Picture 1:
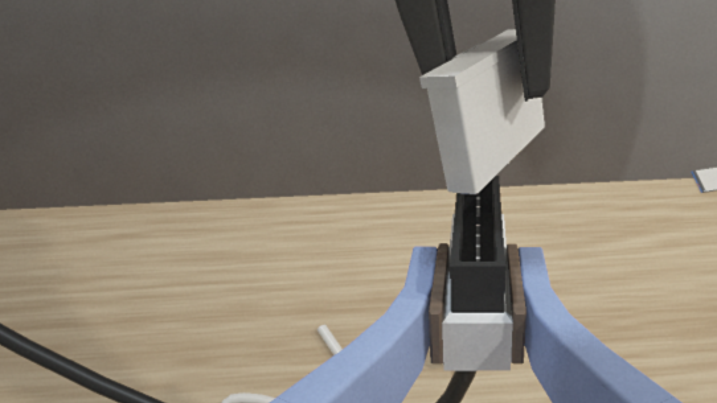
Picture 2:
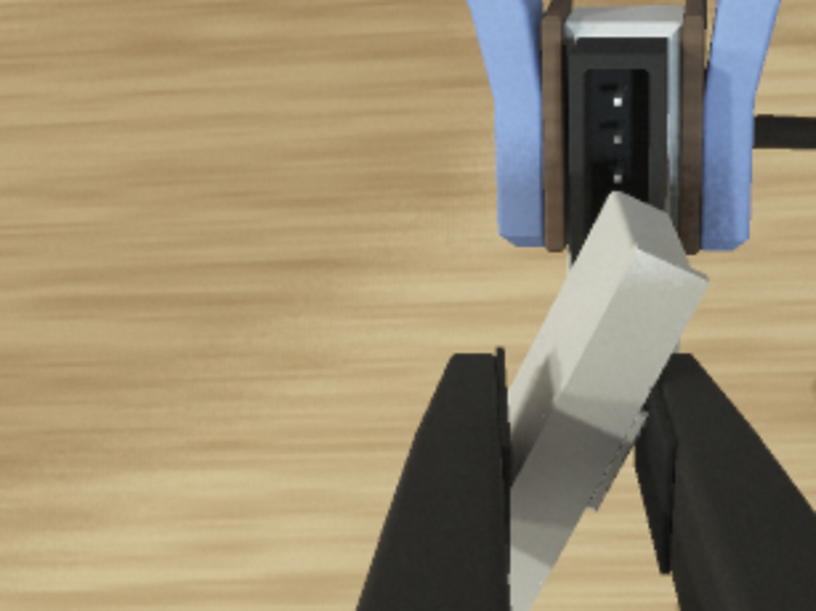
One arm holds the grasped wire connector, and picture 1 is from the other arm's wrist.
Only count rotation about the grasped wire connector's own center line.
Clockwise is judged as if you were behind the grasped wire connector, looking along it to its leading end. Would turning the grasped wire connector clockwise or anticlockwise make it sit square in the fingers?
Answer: Anticlockwise
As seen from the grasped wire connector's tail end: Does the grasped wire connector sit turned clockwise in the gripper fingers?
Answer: Yes
